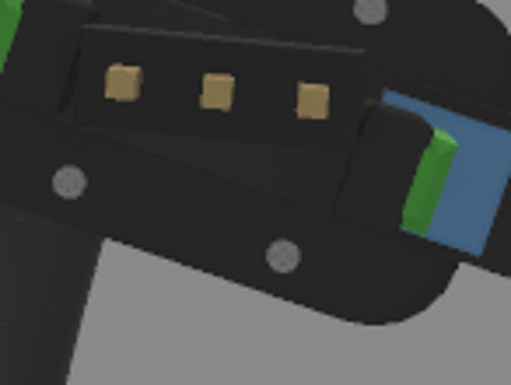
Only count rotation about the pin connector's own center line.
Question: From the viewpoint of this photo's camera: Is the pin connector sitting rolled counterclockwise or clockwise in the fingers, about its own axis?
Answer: Counterclockwise
